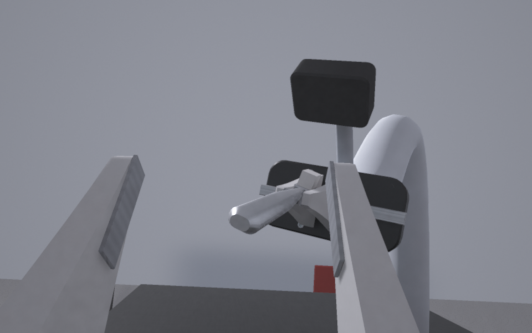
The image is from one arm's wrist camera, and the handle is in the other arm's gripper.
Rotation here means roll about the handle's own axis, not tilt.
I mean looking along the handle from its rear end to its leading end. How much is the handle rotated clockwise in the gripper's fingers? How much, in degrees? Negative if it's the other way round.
-14.1

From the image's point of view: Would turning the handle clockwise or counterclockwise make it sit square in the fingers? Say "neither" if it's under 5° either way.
Counterclockwise

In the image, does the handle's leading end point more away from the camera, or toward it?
Toward

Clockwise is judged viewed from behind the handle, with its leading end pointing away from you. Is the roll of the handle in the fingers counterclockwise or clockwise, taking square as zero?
Counterclockwise
